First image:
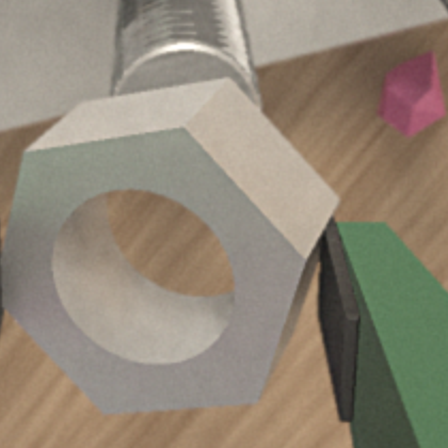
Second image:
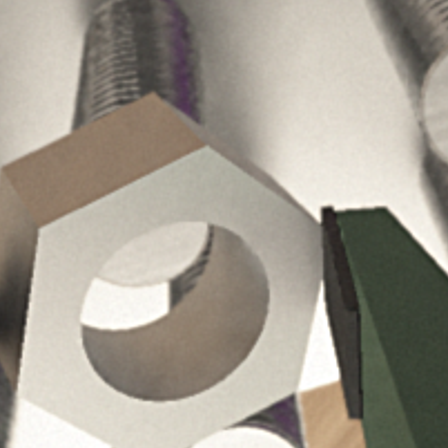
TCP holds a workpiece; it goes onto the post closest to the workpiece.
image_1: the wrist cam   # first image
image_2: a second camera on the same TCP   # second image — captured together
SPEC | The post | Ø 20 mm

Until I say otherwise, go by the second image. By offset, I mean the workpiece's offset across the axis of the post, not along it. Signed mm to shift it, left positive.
-0.9 mm
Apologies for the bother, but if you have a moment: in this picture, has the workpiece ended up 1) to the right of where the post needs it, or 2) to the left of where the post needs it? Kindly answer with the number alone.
2
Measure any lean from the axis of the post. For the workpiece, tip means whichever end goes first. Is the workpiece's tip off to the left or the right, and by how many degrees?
The left, 19°
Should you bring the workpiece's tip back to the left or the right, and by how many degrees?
The right, 19°
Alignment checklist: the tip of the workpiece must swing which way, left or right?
right
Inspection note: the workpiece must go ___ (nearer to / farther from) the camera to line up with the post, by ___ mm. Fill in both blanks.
Farther from, 5.6 mm
